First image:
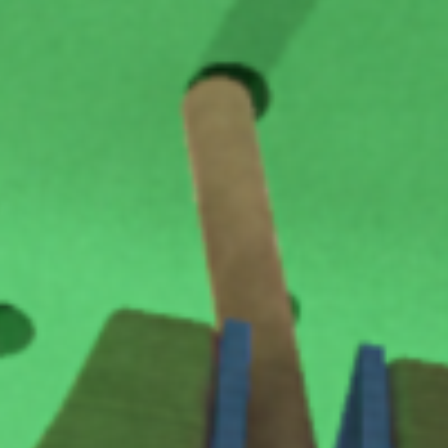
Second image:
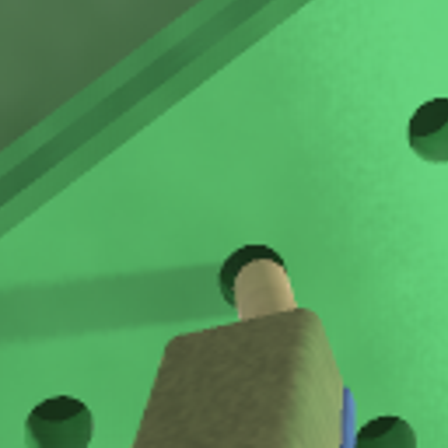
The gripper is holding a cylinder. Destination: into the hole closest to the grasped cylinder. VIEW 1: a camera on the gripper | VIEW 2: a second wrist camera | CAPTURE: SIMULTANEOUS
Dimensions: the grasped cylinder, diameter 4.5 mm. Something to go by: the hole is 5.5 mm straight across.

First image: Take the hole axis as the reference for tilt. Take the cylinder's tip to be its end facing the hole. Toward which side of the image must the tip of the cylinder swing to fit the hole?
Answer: Right

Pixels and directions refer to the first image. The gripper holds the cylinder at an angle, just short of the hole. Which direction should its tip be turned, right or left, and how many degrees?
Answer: Right, 9 degrees

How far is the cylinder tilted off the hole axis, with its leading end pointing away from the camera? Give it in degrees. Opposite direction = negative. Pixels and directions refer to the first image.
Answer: -1

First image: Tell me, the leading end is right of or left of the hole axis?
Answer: left
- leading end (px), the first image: (215, 103)
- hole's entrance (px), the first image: (228, 96)
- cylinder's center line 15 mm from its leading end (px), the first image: (244, 263)
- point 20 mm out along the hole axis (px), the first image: (217, 308)
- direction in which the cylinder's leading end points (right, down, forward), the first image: [-0.13, -0.71, 0.69]
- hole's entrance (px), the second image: (252, 277)
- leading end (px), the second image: (261, 287)
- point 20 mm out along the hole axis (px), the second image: (297, 445)
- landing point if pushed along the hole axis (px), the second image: (260, 284)
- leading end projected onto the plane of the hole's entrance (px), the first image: (215, 99)
